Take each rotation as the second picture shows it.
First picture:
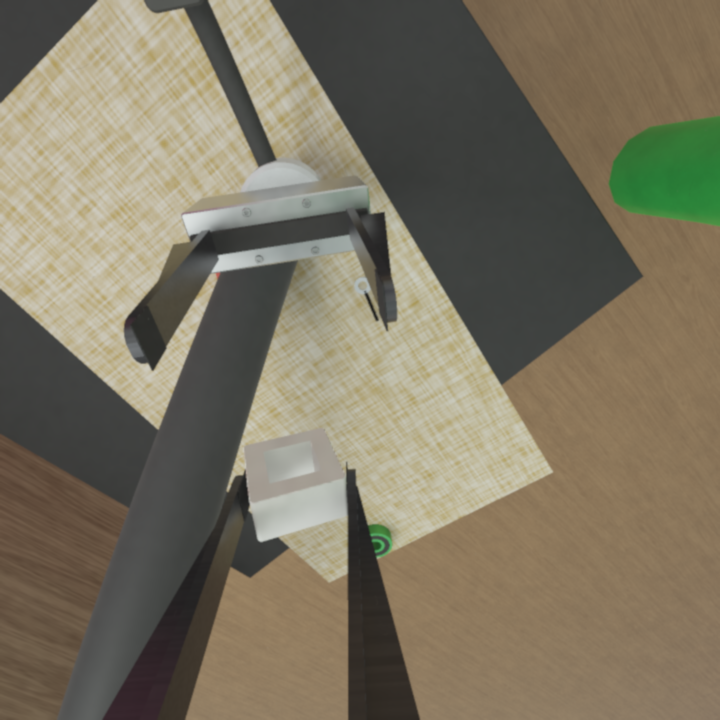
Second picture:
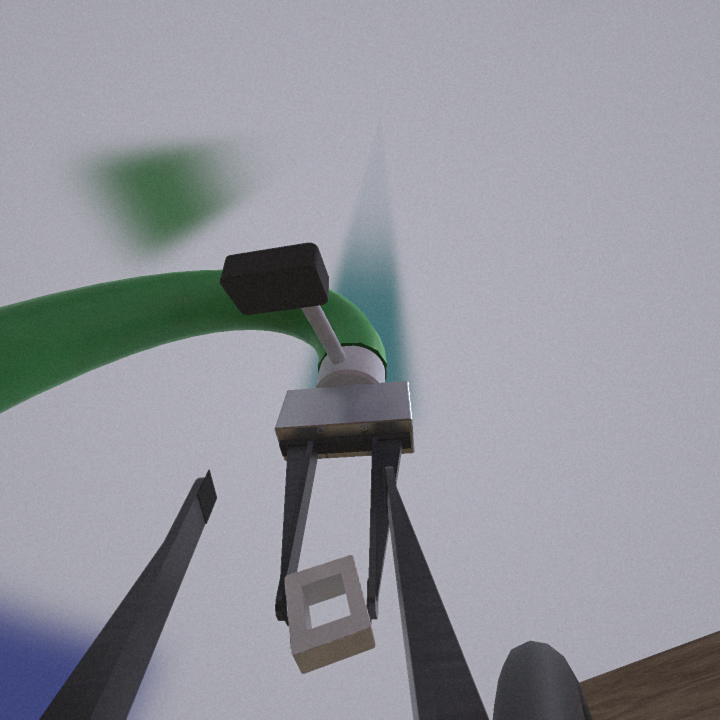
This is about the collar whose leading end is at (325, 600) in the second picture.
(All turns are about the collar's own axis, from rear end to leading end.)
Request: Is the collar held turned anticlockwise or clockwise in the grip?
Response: anticlockwise
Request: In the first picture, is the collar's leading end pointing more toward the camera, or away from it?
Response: toward
